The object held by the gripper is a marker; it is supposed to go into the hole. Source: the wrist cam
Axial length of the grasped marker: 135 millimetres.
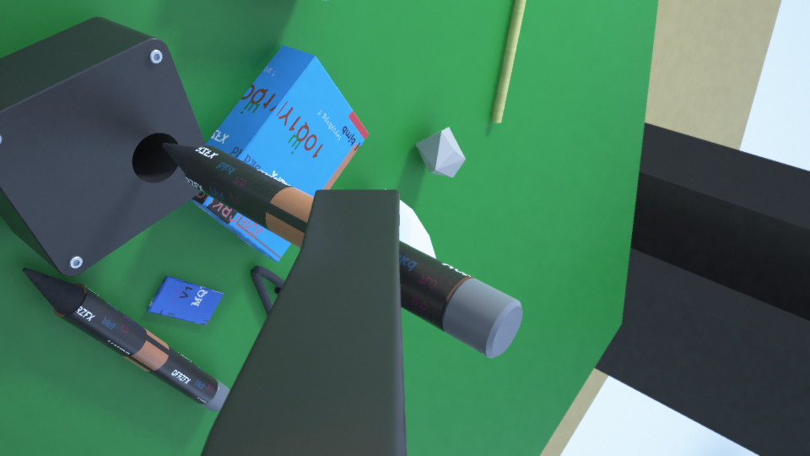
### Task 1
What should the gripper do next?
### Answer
Move the marker 5.0 mm toward the bottom of the picture and 1.8 mm to the far side. Then push it straight in.
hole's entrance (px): (157, 158)
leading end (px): (163, 145)
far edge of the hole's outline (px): (176, 168)
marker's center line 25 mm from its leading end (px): (208, 169)
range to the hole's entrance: 22.5 cm
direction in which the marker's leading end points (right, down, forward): [-0.77, -0.37, 0.52]
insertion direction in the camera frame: [-0.77, -0.37, 0.52]
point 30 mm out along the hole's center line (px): (210, 188)
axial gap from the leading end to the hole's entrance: 2.0 mm
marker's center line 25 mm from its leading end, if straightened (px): (208, 169)
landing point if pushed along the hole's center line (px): (160, 143)
